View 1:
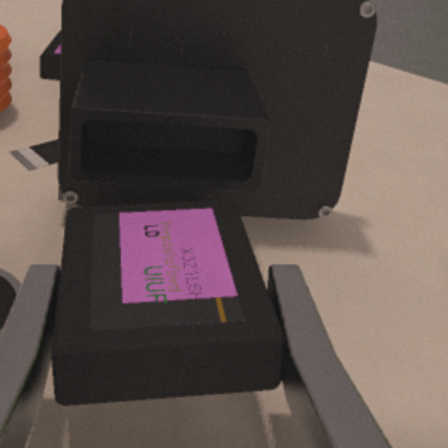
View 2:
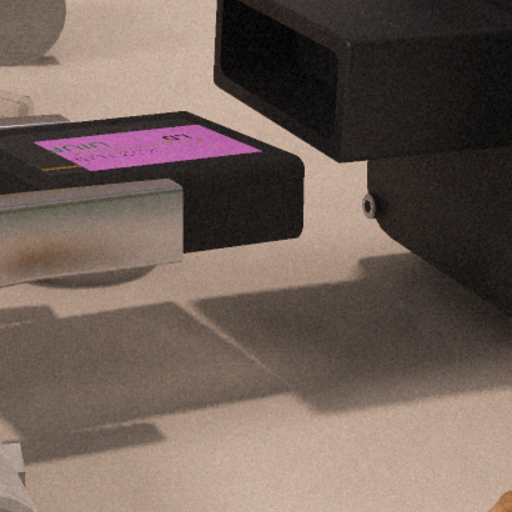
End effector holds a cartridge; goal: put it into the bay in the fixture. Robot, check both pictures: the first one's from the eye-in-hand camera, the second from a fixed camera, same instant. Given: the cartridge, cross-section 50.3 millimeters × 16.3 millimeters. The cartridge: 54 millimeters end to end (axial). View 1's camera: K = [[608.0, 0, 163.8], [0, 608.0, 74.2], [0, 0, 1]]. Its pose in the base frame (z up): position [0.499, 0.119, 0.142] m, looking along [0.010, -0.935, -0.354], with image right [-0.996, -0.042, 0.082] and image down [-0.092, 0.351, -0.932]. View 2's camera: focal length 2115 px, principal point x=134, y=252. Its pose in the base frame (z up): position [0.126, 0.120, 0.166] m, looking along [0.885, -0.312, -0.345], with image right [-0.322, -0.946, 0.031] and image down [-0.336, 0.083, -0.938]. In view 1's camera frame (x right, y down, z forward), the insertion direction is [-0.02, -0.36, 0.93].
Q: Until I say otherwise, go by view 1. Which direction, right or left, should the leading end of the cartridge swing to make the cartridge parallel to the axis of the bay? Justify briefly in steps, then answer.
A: Leading end at x=152, y=225
50 mm back along its center line: x=168, y=356
If it were straight, that would be at x=153, y=357
The difference has a component of 15.1 px right
At about 4.5 px/mm, that's 15.1 / 4.5 = 3.4 mm
Its tail end leans asin(3.4 / 50) = 4° that way, so its leading end points left
So: Right
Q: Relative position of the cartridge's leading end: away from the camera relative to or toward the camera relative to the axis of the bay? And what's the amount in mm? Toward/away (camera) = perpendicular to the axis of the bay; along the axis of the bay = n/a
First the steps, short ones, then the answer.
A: View 1: leading end at x=152, y=225, bay at x=168, y=151
View 2: leading end at x=241, y=171, bay at x=275, y=64
Let g be the gap along the axis, d the offset away from view 1's camera, and s the offset to the right in view 1
s ≈ -5.5 mm
In view 1 it looks 21.7 mm out along the axis: 0.47 g + 0.88 d + 0.03 s = 21.7
In view 2 it looks 8.4 mm out along the axis: 0.9 g + 0.08 d - 0.43 s = 8.4
Solving: g = 4.7 mm, d = 22.3 mm
So: 22.3 mm away
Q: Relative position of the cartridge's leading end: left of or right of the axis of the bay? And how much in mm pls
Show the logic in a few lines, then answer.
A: Leading end at x=152, y=225, bay at x=168, y=151
Gap along the axis ≈ 4.7 mm
Pushed straight in, it lands at x=152, y=216
Its miss has a component of 18.4 px left
Scale that way ≈ 3.33 px/mm
Offset = 18.4 / 3.33 = 5.5 mm
So: 5.5 mm left
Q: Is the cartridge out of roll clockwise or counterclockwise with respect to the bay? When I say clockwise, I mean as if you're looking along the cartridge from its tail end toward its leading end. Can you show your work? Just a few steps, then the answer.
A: Across its leading end, its midline runs from x=70, y=229 to x=232, y=221
Matched to the bay, that would run from x=70, y=223 to x=231, y=226
So it's rolled about 5° counterclockwise
So: Counterclockwise
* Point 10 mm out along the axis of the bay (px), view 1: x=169, y=168
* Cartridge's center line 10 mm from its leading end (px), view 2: x=198, y=176
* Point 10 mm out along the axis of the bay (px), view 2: x=229, y=67
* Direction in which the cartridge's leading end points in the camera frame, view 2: [0.90, -0.12, 0.43]
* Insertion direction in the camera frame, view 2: [0.92, -0.10, 0.37]
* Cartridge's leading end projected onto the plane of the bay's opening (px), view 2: x=263, y=169
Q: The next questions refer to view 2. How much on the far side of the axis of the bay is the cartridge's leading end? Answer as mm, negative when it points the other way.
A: 10.0
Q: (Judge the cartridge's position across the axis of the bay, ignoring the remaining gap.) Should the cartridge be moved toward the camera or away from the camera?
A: toward the camera
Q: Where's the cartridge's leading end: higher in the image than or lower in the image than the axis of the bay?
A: Lower
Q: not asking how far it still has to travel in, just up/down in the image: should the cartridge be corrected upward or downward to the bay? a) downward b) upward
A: b
